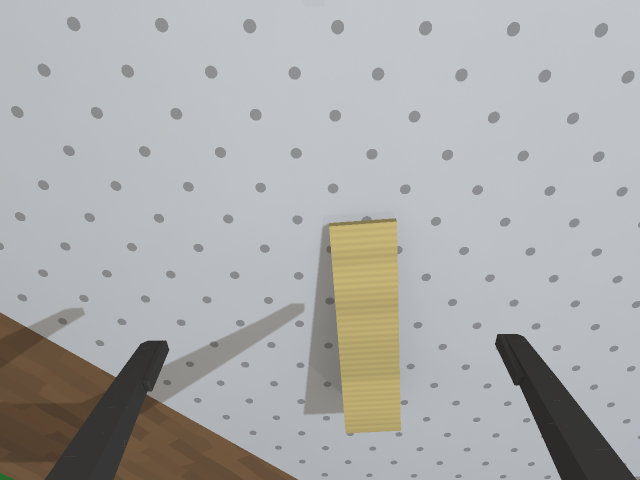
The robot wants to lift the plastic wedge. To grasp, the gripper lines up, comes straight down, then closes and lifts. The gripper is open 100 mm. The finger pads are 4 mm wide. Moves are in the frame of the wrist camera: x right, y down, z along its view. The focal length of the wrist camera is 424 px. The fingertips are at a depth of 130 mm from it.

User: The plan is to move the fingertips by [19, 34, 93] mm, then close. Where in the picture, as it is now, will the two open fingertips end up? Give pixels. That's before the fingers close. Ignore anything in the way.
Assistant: [268, 365] and [459, 361]

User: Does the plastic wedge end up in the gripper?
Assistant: Yes

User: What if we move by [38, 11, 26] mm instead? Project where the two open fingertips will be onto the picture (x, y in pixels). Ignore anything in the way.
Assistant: [295, 357] and [570, 352]

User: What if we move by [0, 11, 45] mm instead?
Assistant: [207, 343] and [450, 338]

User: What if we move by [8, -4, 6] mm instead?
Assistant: [200, 327] and [513, 320]

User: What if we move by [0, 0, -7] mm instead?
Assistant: [159, 350] and [505, 344]
